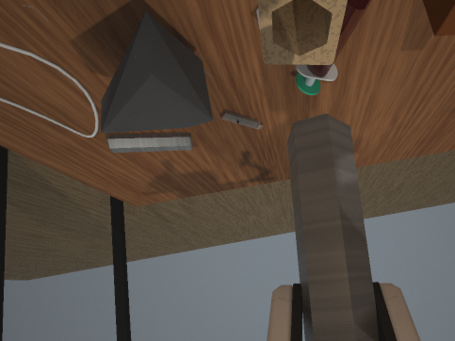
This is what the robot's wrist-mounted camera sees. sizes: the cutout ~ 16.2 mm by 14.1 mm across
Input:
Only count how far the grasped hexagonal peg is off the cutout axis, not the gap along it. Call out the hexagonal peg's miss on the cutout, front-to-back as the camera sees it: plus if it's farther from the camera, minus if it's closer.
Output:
+3.3 mm
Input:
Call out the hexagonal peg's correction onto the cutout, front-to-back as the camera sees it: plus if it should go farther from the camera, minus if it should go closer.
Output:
-3.3 mm
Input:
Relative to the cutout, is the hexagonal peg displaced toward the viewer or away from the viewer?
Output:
Away from the viewer
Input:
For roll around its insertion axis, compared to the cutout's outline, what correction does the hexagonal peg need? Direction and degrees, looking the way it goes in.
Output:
Counterclockwise 9°
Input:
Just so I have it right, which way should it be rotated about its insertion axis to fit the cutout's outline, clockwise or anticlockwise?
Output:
Anticlockwise
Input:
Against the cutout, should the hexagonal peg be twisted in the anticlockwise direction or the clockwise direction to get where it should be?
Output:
anticlockwise
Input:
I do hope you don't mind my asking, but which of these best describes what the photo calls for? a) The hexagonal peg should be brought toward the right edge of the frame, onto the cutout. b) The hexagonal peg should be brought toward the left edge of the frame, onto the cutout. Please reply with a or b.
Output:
b
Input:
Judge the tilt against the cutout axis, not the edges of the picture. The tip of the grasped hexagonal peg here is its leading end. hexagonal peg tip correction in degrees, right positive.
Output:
3
